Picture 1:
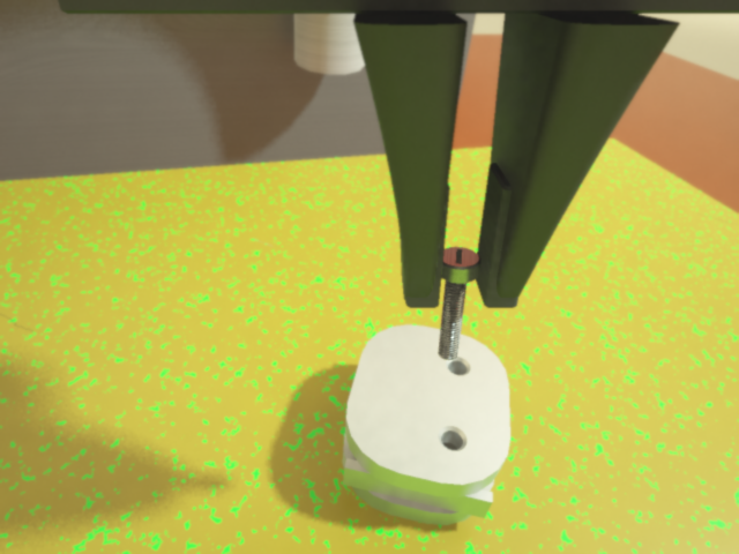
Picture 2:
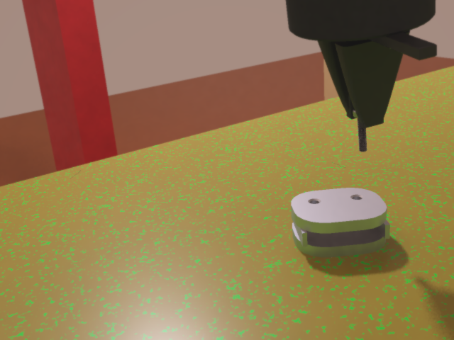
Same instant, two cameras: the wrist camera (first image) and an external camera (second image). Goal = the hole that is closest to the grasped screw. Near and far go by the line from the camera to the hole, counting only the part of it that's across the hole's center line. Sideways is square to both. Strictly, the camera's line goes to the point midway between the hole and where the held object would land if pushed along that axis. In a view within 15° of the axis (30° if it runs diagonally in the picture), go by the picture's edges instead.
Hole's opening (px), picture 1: [452, 438]
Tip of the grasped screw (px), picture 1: [447, 354]
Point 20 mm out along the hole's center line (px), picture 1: [467, 395]
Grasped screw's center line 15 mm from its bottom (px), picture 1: [453, 304]
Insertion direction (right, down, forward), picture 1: [-0.08, 0.78, 0.63]
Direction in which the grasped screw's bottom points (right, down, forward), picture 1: [0.00, 0.84, 0.54]
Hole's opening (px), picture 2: [357, 197]
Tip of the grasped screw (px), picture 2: [363, 150]
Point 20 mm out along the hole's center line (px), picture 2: [357, 169]
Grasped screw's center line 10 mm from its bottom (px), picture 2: [362, 136]
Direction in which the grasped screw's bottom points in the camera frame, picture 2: [0.16, 0.88, 0.45]
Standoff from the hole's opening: 35 mm
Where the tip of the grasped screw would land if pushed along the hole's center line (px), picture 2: [362, 201]
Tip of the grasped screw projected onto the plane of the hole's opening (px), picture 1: [425, 436]
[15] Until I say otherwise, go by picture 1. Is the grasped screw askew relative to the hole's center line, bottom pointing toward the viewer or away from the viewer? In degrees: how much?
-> 4.0° toward
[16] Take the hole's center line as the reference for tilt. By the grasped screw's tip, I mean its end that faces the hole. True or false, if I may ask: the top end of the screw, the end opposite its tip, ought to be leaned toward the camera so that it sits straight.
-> True
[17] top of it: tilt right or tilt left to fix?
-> right
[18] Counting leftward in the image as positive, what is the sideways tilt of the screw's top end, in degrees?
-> 6.7°
